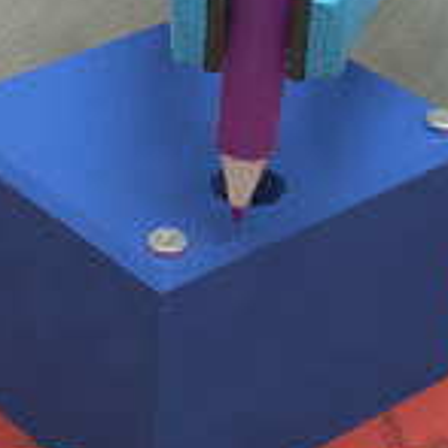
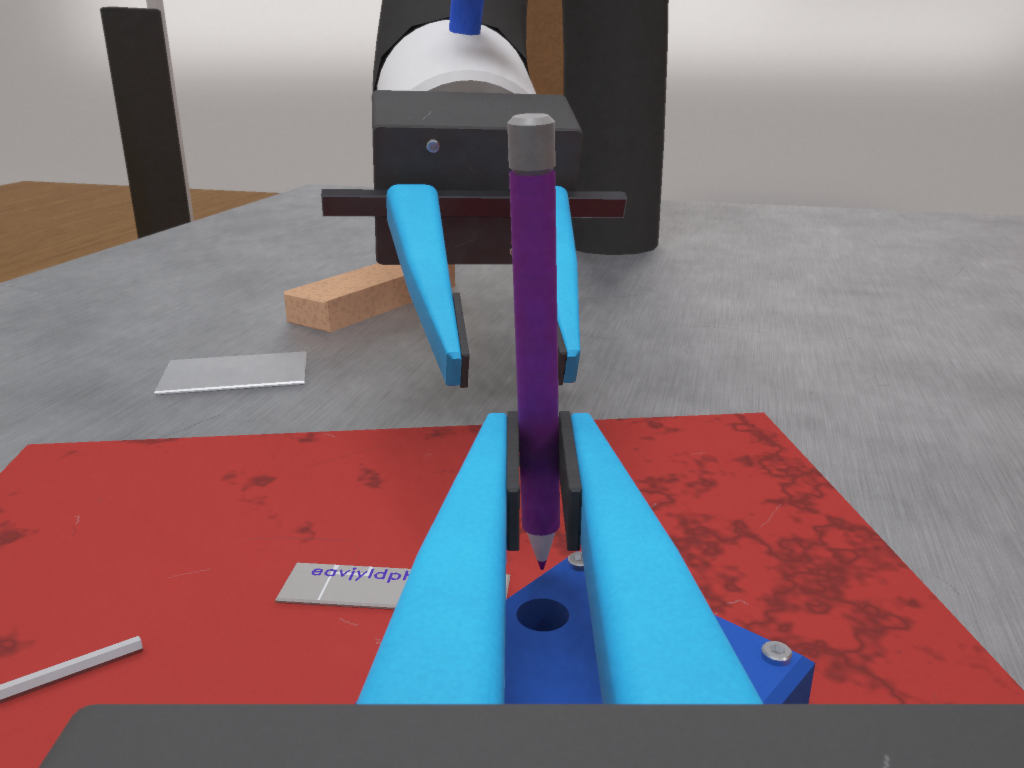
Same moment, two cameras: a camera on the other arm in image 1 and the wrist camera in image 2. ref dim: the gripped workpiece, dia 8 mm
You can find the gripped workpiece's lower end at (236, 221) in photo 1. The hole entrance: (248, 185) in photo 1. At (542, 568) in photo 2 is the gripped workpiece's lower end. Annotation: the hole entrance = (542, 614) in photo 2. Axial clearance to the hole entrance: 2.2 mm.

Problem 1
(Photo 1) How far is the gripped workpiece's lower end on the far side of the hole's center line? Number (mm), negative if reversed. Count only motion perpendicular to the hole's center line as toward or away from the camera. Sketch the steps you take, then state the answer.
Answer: Photo 1: bottom at (236, 221), hole at (248, 185)
Photo 2: bottom at (542, 568), hole at (542, 614)
Let g be the gap along the axis, d the offset away from photo 1's camera, and s the offset to the right in photo 1
s ≈ -1.2 mm
In photo 1 it looks -4.8 mm out along the axis: 0.85 g + 0.53 d = -4.8
In photo 2 it looks 9.4 mm out along the axis: 0.8 g - 0.6 d - 0.07 s = 9.4
Solving: g = 2.2 mm, d = -12.6 mm
So: -12.6

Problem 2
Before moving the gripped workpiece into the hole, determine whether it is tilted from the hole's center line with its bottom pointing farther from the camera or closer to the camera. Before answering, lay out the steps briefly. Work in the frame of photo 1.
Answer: If it were straight, the gripped workpiece would be seen about 57° from end-on
It's seen about 60° from end-on
Its top leans 60 - 57 = 3° farther from the camera, so its bottom points closer to the camera
So: Closer

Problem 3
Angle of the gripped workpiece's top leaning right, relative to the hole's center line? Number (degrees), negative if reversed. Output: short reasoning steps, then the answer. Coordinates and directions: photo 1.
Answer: Bottom at (236, 221)
30 mm back along its center line: (261, 13)
If it were straight, that would be at (251, 17)
The difference has a component of 9.4 px right
At about 8.12 px/mm, that's 9.4 / 8.12 = 1.2 mm
Its top leans asin(1.2 / 30) = 2° that way, so its bottom points left
So: +2
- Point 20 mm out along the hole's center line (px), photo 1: (257, 57)
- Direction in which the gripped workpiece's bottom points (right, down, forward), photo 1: [-0.08, 0.80, 0.59]
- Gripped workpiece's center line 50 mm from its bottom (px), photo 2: (536, 353)
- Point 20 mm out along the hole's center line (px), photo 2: (544, 528)
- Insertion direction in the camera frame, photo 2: [0.00, 0.93, 0.38]
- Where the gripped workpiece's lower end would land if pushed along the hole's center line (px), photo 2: (541, 577)
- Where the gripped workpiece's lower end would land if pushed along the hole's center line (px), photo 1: (235, 234)

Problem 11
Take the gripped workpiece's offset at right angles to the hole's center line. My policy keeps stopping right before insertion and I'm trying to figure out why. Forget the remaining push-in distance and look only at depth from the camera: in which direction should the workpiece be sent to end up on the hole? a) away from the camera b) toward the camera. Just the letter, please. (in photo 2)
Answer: b

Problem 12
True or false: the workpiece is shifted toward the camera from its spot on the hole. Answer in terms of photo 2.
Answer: False
